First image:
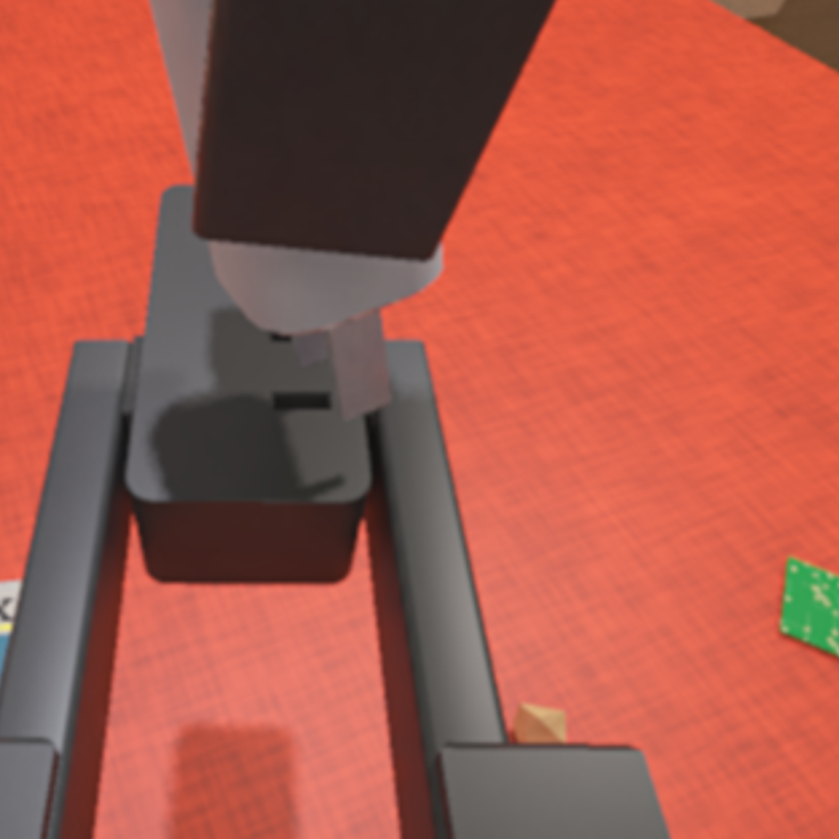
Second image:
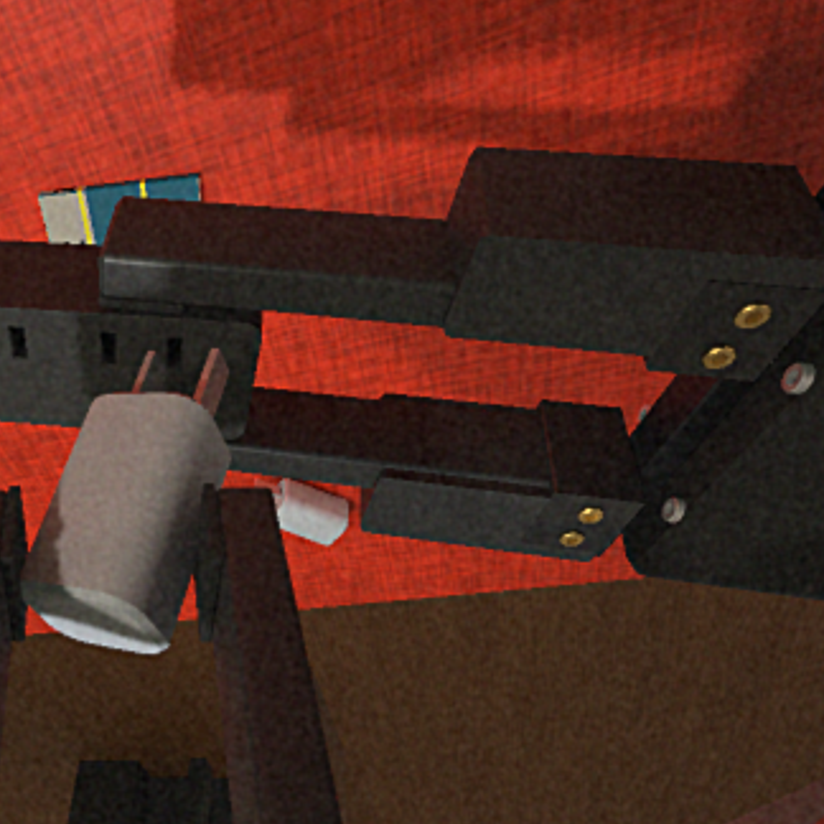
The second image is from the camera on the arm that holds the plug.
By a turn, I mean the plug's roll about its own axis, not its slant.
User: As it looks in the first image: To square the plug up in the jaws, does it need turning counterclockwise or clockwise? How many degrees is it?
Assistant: 25 degrees clockwise

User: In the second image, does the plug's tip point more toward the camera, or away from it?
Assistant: Away
